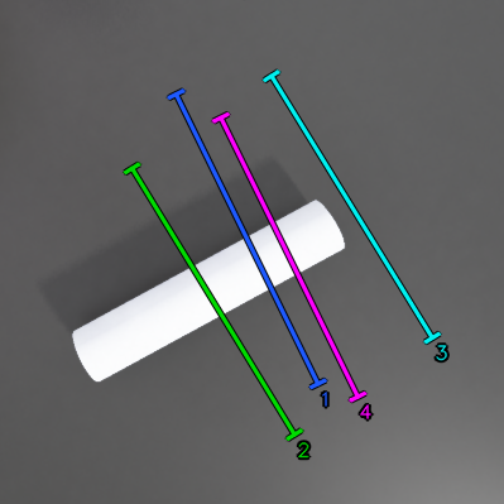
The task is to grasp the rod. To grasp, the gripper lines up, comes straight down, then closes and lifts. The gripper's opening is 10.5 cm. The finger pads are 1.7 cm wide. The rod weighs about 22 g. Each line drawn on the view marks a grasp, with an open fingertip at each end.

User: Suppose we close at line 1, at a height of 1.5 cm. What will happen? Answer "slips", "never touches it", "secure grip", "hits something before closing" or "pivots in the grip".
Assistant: slips
